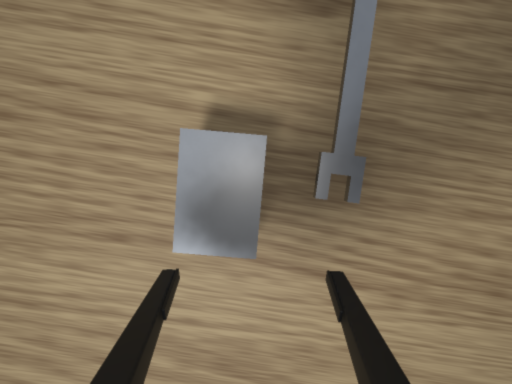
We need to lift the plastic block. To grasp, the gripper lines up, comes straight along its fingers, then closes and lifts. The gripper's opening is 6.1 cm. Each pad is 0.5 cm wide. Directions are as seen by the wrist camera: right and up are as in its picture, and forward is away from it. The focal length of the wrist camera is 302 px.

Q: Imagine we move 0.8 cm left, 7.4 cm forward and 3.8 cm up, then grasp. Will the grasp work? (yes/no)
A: no

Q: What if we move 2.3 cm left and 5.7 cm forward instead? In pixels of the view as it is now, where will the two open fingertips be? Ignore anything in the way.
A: [164, 247] and [265, 249]

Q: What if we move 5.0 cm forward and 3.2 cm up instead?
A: [200, 194] and [305, 195]
